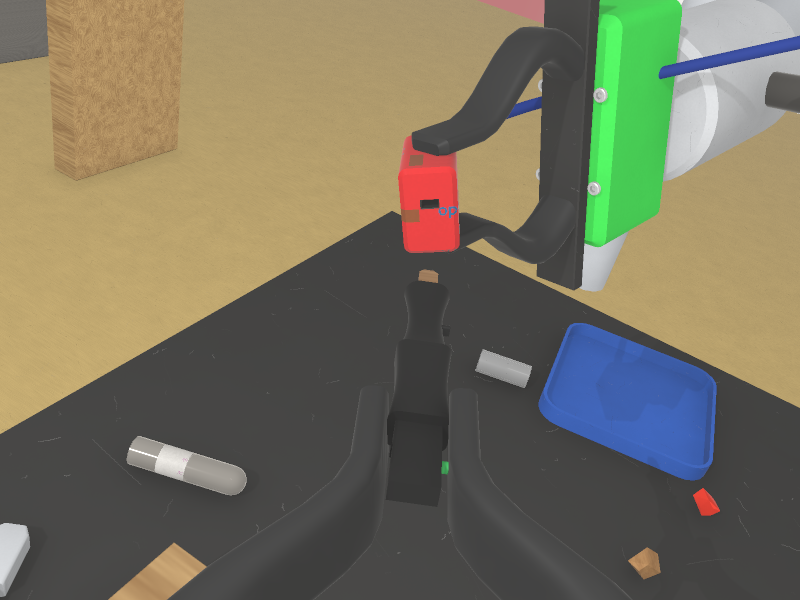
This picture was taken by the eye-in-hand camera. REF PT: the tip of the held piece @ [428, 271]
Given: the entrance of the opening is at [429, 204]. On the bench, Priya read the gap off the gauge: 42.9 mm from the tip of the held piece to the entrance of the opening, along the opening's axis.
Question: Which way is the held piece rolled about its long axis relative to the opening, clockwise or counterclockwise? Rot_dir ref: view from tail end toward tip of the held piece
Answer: clockwise

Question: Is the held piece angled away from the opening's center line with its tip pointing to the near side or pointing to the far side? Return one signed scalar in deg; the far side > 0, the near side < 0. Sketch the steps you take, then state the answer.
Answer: If it were straight, the held piece would be seen about 29° from end-on
It's seen about 27° from end-on
Its tail end leans 29 - 27 = 2° to the near side, so its tip points to the far side
Answer: 2

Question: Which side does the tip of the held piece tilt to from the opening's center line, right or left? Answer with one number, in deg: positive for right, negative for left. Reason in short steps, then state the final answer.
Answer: Tip at [428, 271]
50 mm back along its center line: [420, 395]
If it were straight, that would be at [421, 400]
The difference has a component of 1.8 px left
At about 5.39 px/mm, that's 1.8 / 5.39 = 0.3 mm
Its tail end leans asin(0.3 / 50) = 0° that way
Answer: 0

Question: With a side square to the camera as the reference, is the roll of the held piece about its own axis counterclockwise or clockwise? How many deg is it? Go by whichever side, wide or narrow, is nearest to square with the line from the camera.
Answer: clockwise, 5°

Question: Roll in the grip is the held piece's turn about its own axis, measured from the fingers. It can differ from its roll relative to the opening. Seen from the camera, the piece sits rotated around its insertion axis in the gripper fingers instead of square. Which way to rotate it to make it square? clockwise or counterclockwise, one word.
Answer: counterclockwise

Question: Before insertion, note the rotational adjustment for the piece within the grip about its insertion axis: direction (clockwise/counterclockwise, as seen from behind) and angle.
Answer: Counterclockwise, 7°

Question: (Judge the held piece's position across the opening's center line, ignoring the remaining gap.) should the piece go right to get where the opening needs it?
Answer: no

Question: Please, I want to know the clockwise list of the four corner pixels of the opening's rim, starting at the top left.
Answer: [420, 200], [438, 199], [438, 207], [421, 208]

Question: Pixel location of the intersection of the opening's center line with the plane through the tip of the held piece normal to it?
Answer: [425, 274]

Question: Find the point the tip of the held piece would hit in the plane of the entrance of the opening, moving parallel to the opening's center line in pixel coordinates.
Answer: [432, 201]
